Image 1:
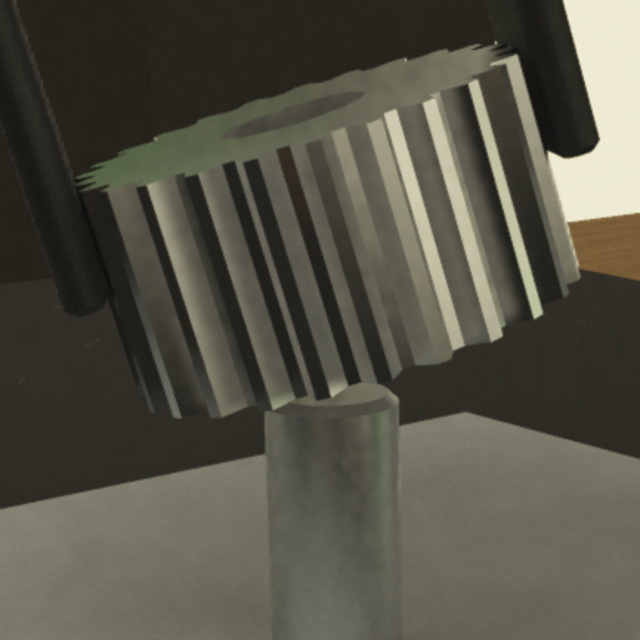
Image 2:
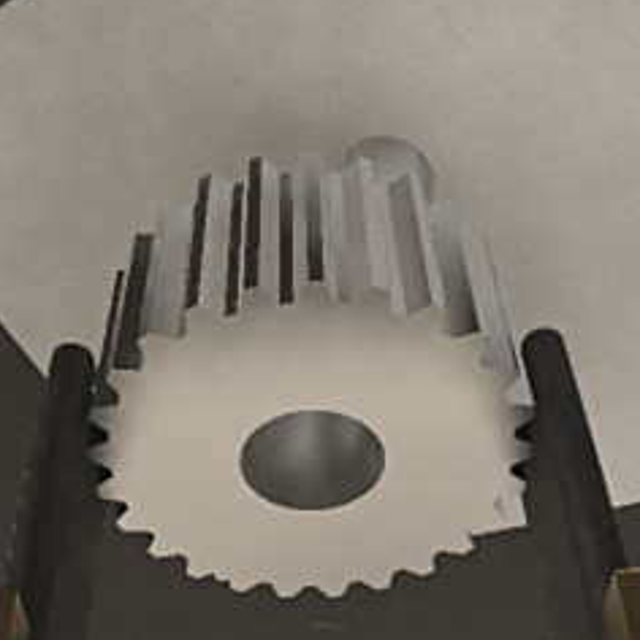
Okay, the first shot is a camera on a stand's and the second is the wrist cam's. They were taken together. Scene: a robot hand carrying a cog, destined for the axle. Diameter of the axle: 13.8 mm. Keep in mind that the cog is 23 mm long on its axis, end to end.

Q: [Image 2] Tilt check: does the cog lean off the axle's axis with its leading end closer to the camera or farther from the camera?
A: farther

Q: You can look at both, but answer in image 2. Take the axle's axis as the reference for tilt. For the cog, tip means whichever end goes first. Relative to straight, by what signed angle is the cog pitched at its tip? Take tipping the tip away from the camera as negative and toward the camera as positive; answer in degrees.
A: -4.5°

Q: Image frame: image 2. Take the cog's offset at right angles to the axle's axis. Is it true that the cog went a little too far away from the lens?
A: Yes

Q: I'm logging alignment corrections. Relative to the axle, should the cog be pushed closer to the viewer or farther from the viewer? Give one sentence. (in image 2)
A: It should be pushed closer to the viewer.

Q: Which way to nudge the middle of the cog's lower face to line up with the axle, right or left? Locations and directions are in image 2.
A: right

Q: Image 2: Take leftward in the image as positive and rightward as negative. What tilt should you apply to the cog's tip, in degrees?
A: -14.6°

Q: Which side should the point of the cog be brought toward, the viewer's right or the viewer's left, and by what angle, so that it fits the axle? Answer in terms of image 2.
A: The viewer's right, 14.6°
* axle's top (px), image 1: x=331, y=392
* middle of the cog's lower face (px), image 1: x=357, y=330
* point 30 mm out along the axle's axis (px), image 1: x=323, y=97
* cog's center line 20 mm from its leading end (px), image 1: x=301, y=143
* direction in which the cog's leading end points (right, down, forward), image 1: [0.29, 0.92, 0.24]
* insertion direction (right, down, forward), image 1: [0.03, 0.97, 0.23]
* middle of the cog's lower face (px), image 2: x=307, y=322
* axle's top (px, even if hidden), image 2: x=343, y=293
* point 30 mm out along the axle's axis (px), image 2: x=279, y=468
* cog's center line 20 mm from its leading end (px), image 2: x=311, y=442
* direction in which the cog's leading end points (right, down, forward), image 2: [-0.04, -0.69, 0.72]
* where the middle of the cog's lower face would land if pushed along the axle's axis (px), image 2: x=320, y=291
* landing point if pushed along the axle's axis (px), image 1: x=359, y=390

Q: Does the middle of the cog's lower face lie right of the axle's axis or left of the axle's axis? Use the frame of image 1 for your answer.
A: right

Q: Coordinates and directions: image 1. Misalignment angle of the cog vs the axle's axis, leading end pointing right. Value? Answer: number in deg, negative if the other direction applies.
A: 15.1

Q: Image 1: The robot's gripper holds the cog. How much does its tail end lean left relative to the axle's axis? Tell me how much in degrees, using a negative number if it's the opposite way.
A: 15.1

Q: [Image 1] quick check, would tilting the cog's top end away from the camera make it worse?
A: no

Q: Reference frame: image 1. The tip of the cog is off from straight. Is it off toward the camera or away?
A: away
